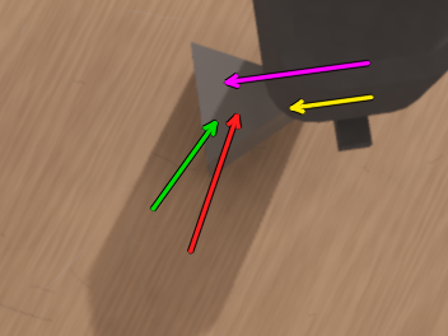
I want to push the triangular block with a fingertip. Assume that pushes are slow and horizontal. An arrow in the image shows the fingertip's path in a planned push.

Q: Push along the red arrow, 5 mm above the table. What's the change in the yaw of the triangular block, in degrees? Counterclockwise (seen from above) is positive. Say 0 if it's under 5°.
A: -36
